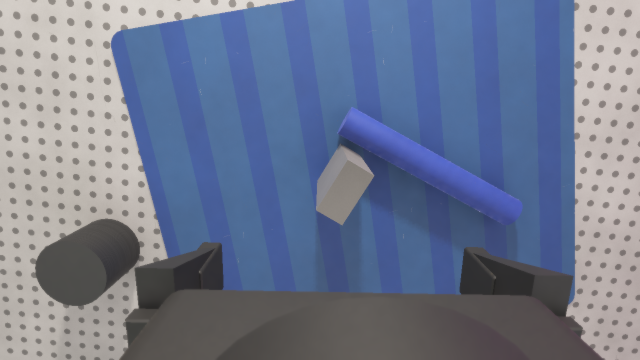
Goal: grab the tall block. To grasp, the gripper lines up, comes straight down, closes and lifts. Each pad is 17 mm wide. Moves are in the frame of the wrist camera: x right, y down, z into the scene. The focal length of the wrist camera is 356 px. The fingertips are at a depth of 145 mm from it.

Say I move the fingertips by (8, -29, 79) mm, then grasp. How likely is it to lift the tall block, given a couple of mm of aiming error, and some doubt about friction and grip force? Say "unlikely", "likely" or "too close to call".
unlikely

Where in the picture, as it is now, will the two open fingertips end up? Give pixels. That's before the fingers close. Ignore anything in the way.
(269, 189) and (423, 192)

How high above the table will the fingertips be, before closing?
88 mm

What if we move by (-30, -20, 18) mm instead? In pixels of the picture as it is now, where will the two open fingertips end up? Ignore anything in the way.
(168, 213) and (379, 217)

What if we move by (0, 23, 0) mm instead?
(223, 323) and (461, 327)

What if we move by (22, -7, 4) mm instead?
(277, 245) and (509, 249)

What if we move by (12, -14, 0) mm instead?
(251, 232) and (489, 236)
